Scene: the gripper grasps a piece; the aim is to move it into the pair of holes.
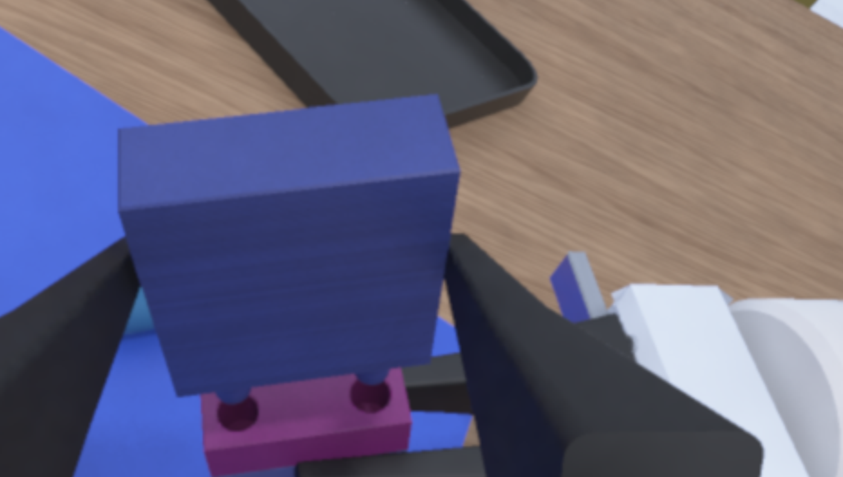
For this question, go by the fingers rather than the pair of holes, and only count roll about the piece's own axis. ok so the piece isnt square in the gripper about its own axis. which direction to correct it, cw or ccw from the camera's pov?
cw
